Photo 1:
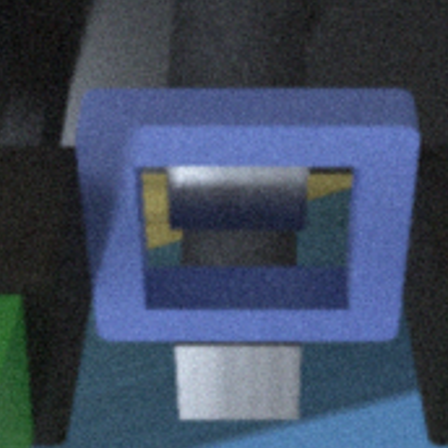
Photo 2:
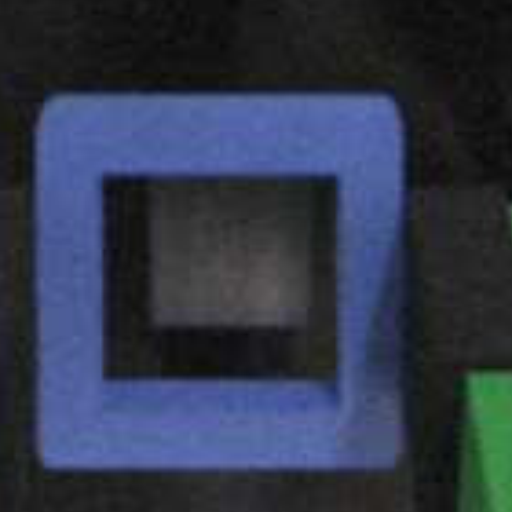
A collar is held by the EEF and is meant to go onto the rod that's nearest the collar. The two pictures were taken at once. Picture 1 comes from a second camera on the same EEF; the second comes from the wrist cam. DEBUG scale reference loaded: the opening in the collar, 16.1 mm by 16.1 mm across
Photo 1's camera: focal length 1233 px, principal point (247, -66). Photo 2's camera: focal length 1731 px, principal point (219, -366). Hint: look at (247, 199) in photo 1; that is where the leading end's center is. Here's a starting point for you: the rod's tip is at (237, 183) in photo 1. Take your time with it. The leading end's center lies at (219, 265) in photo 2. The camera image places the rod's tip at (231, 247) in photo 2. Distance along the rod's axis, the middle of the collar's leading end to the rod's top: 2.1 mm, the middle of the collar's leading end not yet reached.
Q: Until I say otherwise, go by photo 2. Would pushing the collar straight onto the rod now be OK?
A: Yes. It's lined up and straight, so slide it straight on.
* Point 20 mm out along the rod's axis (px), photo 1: (235, 410)
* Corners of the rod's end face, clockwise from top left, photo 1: (163, 133), (309, 133), (305, 230), (169, 230)
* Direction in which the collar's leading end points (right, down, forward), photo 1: [0.00, -0.59, 0.81]
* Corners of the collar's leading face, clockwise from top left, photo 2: (42, 93), (396, 93), (393, 435), (45, 435)
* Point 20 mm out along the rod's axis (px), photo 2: (233, 391)
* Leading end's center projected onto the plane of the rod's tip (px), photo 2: (219, 253)
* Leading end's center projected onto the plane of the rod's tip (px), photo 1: (247, 179)
